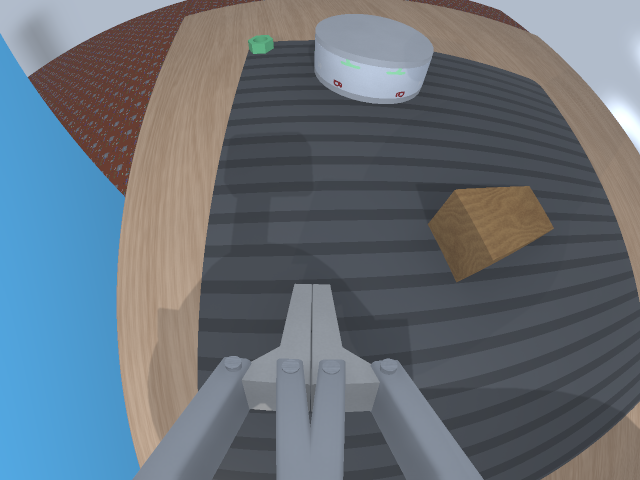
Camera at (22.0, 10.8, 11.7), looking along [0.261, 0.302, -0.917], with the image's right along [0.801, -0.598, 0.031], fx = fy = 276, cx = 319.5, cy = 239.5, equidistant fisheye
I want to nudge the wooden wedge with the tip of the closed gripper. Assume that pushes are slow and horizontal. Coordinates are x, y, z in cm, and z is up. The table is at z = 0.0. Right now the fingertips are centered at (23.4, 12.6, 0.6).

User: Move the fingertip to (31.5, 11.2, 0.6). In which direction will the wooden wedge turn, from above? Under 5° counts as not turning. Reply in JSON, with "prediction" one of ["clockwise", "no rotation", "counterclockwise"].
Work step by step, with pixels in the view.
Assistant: The push goes from (312, 298) to (459, 221).
In the view, it goes mostly right.
The center of mass is at (496, 224). Projected to the push's height, it's at (492, 228).
The push's line passes above the center of mass.
Pushing right, above the center of mass, turns it clockwise.
Answer: {"prediction": "clockwise"}

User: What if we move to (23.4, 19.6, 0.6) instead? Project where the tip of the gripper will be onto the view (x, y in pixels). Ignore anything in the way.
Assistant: (230, 184)

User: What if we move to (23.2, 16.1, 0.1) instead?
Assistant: (263, 241)

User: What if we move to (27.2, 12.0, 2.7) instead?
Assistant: (405, 239)
